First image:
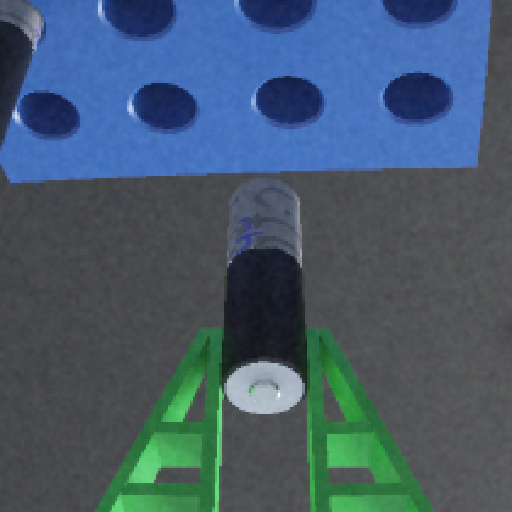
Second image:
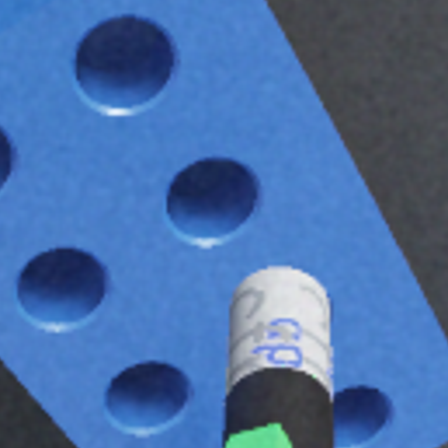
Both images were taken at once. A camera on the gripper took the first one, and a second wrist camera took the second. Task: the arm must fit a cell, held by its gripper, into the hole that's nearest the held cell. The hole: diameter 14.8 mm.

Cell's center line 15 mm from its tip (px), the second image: [279, 373]
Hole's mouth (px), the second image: [212, 202]
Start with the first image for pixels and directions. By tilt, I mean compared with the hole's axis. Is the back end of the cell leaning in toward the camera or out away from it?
toward
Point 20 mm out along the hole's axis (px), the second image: [239, 270]
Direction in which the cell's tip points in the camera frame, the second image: [0.00, -0.67, 0.74]
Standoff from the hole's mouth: 27.1 mm
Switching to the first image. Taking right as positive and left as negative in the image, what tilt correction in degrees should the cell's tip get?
2.8°
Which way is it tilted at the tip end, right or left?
left
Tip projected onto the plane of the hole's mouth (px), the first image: [271, 112]
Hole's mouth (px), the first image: [288, 103]
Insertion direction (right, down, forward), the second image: [-0.25, -0.63, 0.73]
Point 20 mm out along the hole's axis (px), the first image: [284, 170]
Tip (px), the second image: [279, 306]
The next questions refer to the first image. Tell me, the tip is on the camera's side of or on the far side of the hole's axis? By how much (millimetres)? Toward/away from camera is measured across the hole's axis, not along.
Far side, 3.3 mm
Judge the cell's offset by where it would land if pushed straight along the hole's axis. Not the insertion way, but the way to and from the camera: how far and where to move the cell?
3.3 mm closer to the camera
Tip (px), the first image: [264, 205]
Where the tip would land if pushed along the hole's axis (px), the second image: [238, 211]
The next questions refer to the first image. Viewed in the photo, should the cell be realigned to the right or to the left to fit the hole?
Right
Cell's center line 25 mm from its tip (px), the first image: [264, 286]
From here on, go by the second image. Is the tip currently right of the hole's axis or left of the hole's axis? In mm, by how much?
Right, 3.3 mm
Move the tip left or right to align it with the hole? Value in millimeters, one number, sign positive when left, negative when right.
3.3
